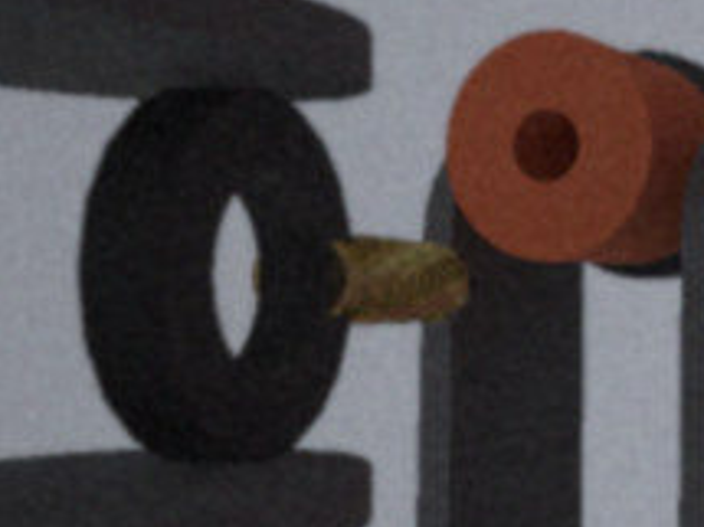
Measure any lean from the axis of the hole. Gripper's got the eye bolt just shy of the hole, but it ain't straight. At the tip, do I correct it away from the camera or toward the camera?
Toward
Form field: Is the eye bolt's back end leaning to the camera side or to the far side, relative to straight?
The back end leans 15° to the camera side.
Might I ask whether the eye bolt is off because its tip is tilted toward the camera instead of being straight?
No
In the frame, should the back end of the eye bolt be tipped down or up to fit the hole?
down
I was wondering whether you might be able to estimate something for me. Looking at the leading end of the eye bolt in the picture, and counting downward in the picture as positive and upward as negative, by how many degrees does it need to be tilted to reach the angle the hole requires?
-2°
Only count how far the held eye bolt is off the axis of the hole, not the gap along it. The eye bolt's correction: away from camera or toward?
Toward the camera.
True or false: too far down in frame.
True
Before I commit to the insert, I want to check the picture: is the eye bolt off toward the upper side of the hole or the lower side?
It's off toward the lower side in the picture.
